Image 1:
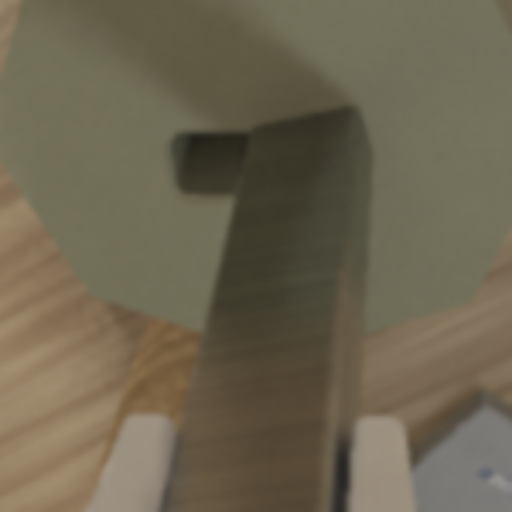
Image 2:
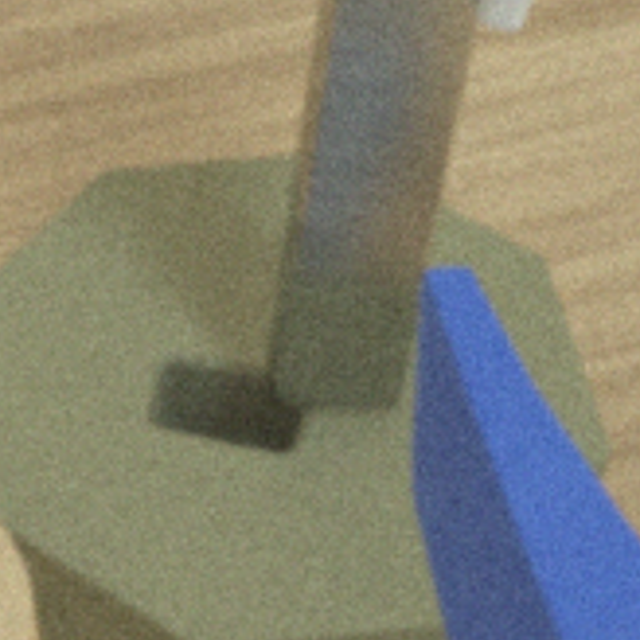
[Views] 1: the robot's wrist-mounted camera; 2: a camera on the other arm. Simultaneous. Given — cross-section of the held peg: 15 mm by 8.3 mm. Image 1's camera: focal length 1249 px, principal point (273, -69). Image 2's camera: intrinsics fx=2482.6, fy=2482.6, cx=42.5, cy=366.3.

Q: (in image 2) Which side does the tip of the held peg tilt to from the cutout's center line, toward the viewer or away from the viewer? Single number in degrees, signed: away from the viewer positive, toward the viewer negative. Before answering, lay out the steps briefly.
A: Tip at (331, 386)
50 mm back along its center line: (393, 34)
If it were straight, that would be at (380, 63)
The difference has a component of 32.9 px away from the viewer
At about 6.78 px/mm, that's 32.9 / 6.78 = 4.9 mm
Its rear end leans asin(4.9 / 50) = 6° that way, so its tip points toward the viewer
Answer: -6
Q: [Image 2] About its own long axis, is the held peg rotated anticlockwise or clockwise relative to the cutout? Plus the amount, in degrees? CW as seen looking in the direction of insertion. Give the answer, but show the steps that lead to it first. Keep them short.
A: Across its tip, its midline runs from (273, 382) to (390, 389)
Matched to the cutout, that would run from (274, 373) to (389, 398)
So it's rolled about 13° anticlockwise
Answer: 13° anticlockwise
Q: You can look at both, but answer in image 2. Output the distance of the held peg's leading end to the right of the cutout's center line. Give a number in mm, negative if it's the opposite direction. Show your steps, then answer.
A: Tip at (331, 386), cutout at (228, 402)
Gap along the axis ≈ 0.6 mm
Pushed straight in, it lands at (331, 389)
Its miss has a component of 100.4 px to the right
Scale that way ≈ 8.78 px/mm
Offset = 100.4 / 8.78 = 11.4 mm
Answer: 11.4
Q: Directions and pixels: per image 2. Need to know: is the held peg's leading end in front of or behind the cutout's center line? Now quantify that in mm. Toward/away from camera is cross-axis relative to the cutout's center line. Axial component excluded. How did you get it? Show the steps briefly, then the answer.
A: Image 2: tip at (331, 386), cutout at (228, 402)
Image 1: tip at (312, 139), cutout at (233, 168)
Let g be the gap along the axis, d the offset away from image 2's camera, and s the offset to the right in image 2
s ≈ 11.4 mm
In image 2 it looks 3.0 mm out along the axis: 0.64 g + 0.77 d - 0.02 s = 3.0
In image 1 it looks -5.8 mm out along the axis: 0.6 g - 0.75 d - 0.29 s = -5.8
Solving: g = 0.5 mm, d = 3.8 mm
Answer: 3.8 mm behind
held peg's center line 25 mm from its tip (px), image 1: (296, 247)
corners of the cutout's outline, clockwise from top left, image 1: (167, 135), (294, 135), (299, 199), (175, 198)
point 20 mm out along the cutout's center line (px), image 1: (212, 266)
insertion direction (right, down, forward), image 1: [0.10, -0.42, 0.90]
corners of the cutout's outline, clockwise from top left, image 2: (166, 353), (311, 384), (293, 452), (144, 420)
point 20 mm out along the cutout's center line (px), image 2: (240, 284)
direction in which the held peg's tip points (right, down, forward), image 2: [-0.04, 0.71, 0.70]
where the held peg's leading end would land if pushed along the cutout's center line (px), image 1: (312, 137)
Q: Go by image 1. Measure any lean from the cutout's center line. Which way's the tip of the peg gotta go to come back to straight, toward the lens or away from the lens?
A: Toward
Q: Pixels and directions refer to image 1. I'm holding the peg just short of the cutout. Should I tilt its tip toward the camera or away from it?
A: Toward the camera.
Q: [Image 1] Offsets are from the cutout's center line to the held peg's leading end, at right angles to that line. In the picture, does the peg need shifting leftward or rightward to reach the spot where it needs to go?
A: It needs shifting leftward.
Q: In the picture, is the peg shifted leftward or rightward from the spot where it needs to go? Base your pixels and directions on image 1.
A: It's shifted rightward.
